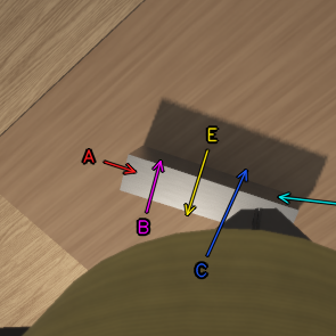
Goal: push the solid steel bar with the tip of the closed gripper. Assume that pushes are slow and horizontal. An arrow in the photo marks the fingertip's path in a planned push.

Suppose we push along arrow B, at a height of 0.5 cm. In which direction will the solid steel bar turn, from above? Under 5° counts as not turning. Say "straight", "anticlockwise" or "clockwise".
clockwise
